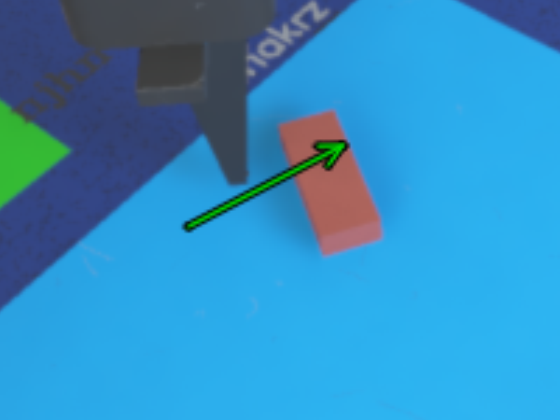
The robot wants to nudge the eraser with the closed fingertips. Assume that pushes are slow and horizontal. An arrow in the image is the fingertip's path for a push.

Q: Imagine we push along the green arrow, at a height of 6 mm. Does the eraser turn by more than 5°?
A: Yes

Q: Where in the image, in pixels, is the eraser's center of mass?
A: [328, 180]

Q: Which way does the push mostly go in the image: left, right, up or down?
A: right

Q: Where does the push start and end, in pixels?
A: From [187, 226] to [342, 145]
